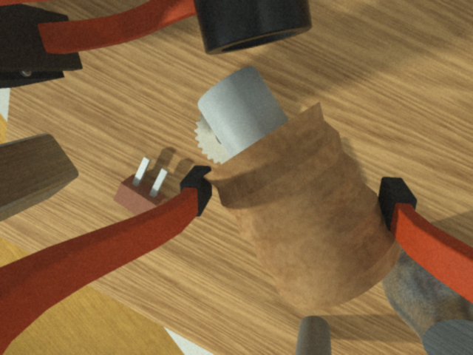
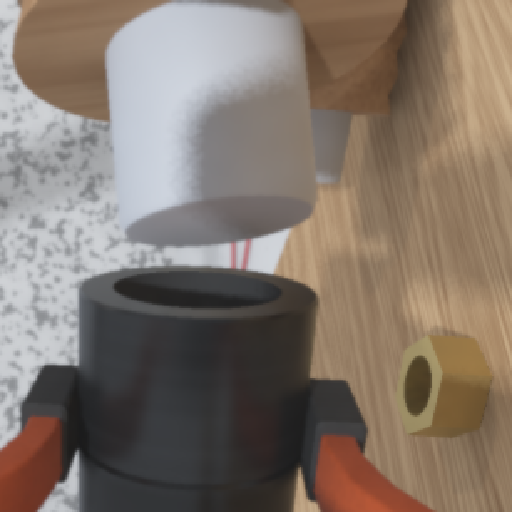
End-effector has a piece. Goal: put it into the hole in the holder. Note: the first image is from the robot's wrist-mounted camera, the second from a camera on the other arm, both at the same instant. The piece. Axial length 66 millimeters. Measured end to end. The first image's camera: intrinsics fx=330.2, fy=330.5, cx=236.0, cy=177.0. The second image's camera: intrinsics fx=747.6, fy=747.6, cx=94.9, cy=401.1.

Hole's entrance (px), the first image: (258, 42)
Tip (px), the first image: (225, 86)
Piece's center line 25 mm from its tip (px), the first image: (270, 156)
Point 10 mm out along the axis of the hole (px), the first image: (264, 78)
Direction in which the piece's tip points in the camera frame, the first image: [-0.54, -0.84, -0.05]
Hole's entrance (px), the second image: (196, 288)
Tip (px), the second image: (217, 224)
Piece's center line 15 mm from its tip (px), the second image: (205, 85)
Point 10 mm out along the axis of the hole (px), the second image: (201, 206)
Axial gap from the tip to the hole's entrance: 9.6 mm
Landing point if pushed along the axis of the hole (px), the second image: (211, 312)
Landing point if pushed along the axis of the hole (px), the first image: (218, 52)
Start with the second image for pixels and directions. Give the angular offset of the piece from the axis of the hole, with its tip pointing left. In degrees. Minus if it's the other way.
-8.3
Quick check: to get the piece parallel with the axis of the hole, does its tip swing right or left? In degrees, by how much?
8.3 degrees left
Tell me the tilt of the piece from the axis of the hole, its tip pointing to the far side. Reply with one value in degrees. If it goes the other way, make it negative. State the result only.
-22.1
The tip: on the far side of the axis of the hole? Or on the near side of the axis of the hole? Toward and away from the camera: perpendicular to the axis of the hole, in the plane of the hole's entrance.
Near side
